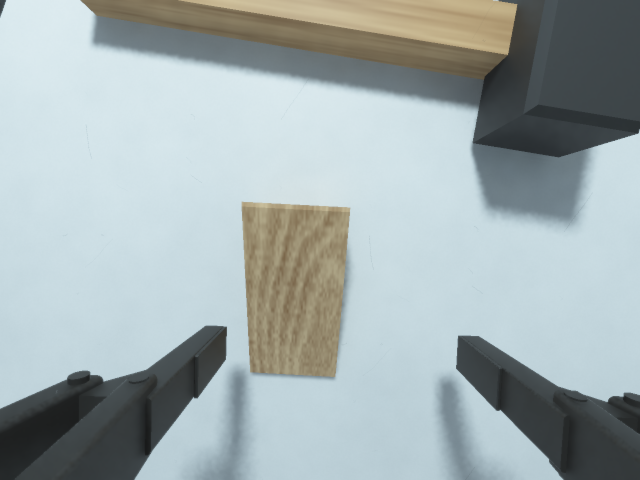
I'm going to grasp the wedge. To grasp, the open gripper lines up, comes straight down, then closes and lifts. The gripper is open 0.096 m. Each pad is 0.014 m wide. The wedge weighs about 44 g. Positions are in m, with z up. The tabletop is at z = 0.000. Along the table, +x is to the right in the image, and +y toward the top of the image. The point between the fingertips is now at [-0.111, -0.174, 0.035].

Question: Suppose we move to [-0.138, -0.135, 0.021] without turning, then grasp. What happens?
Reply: It's held firmly, and lifts cleanly.
